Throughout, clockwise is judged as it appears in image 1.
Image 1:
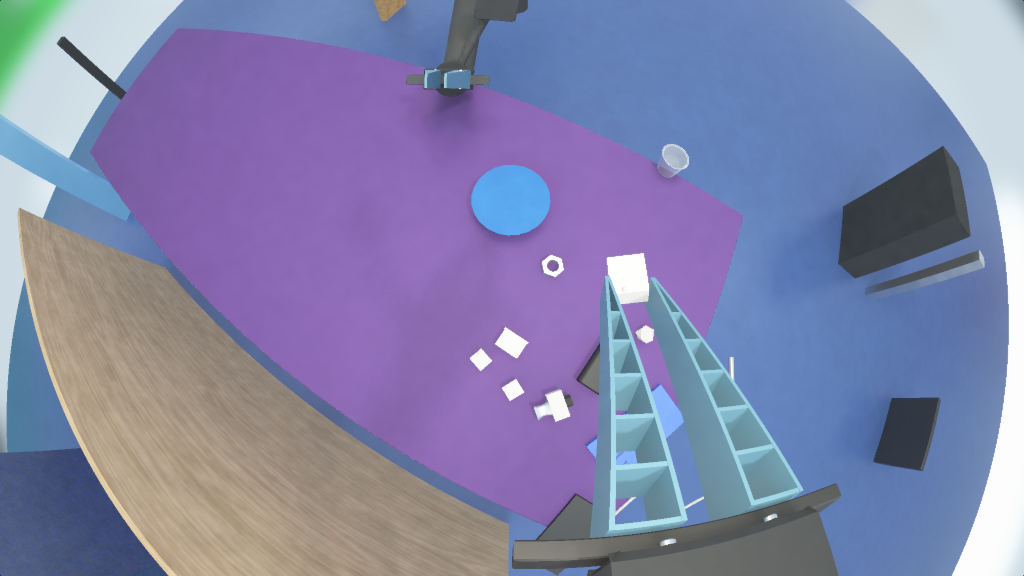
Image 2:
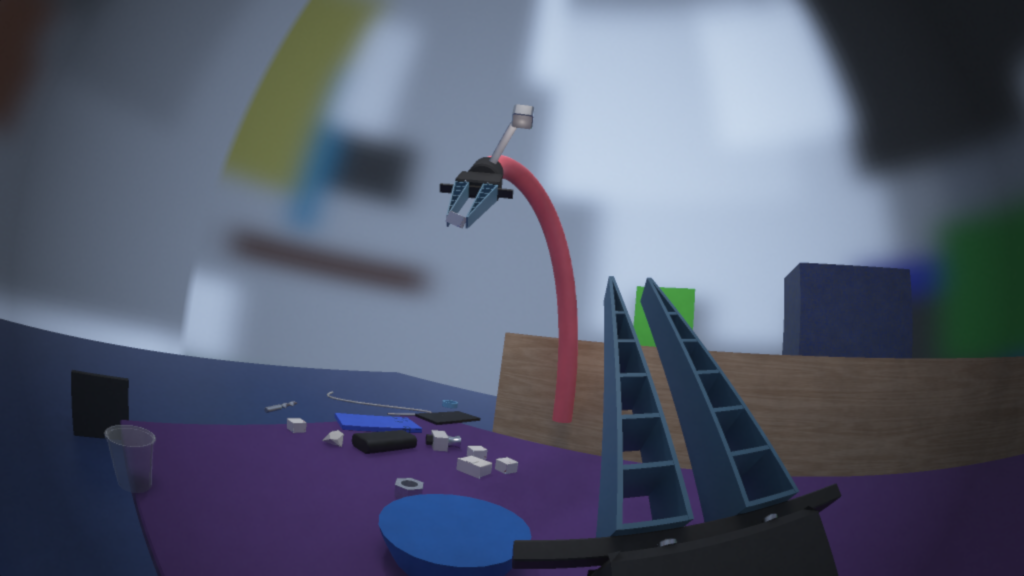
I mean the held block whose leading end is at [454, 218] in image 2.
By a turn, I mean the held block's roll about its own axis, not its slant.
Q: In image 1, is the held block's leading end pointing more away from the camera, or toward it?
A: away

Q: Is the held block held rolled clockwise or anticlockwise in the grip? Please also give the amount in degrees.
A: anticlockwise, 18.1°
